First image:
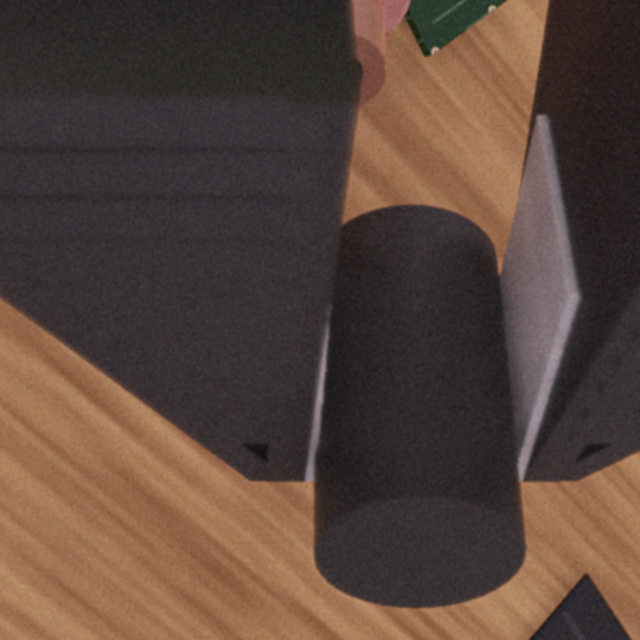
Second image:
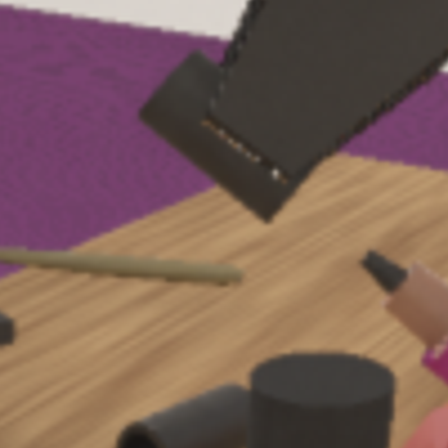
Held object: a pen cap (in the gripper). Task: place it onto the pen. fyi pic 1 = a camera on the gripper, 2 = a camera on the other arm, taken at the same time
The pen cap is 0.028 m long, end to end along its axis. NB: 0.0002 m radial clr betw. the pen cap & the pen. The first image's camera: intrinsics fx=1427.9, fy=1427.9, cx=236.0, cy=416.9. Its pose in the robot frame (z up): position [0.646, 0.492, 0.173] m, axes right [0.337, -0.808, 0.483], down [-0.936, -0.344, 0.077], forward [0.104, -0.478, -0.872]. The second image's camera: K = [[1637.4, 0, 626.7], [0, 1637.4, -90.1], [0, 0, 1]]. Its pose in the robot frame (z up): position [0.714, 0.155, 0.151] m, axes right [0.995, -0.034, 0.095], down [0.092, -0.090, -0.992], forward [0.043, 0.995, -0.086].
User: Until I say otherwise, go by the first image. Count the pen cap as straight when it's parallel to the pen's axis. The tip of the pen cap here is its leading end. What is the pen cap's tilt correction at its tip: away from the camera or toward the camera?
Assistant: The tip needs 2° toward the camera.
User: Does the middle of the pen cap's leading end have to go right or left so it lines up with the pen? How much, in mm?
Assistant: 5.0 mm left
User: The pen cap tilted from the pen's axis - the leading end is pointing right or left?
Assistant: Right
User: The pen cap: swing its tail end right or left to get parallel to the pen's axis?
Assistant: Right
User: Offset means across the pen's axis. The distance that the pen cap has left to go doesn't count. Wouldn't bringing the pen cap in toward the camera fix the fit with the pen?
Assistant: Yes
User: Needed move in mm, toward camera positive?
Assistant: 0.8 mm
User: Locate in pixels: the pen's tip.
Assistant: (337, 130)
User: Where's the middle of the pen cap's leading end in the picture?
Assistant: (405, 267)
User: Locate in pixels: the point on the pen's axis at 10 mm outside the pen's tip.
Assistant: (342, 210)
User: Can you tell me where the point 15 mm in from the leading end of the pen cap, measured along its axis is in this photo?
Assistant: (412, 408)
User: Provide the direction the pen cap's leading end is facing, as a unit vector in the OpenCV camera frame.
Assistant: [0.04, -0.80, 0.60]
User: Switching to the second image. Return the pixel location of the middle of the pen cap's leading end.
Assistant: (297, 190)
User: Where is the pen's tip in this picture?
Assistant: (365, 256)
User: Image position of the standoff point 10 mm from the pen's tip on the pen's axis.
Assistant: (320, 220)
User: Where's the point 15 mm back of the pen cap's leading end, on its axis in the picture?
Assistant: (229, 133)
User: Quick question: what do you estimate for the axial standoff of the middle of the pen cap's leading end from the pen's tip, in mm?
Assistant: 16.4
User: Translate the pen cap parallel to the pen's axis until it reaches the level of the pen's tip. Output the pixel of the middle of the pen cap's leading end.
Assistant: (372, 251)
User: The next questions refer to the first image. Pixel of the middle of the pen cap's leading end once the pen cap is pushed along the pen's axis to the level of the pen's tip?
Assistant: (393, 131)
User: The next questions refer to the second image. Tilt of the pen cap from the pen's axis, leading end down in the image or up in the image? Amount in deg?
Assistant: 1° down
